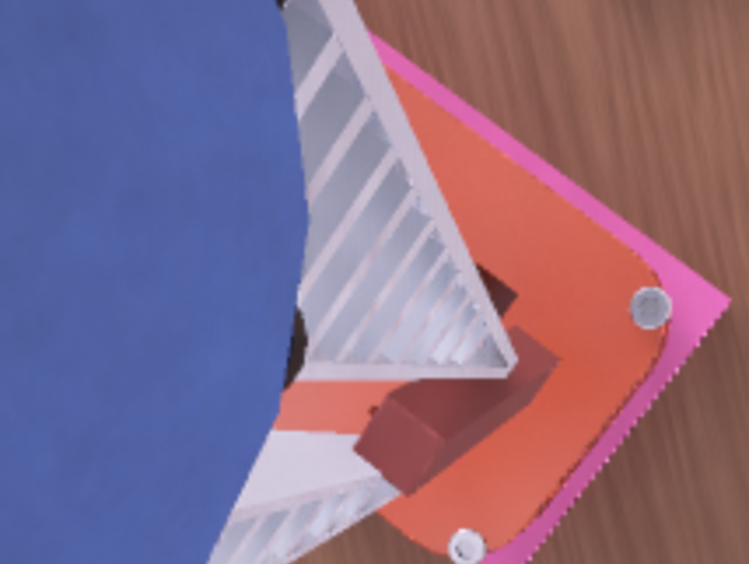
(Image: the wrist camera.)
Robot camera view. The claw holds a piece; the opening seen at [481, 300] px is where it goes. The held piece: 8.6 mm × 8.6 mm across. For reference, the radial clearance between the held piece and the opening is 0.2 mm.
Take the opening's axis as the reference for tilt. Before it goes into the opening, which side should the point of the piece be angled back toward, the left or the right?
It should be angled back toward the left.

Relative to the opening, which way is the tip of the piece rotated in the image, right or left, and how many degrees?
Right, 6 degrees

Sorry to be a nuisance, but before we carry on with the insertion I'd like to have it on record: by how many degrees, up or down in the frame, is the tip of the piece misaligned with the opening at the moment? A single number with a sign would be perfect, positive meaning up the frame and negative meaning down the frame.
+10°

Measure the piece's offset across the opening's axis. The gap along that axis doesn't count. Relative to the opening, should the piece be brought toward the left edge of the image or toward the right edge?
It should be brought toward the left edge.

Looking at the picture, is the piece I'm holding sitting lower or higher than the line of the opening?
lower
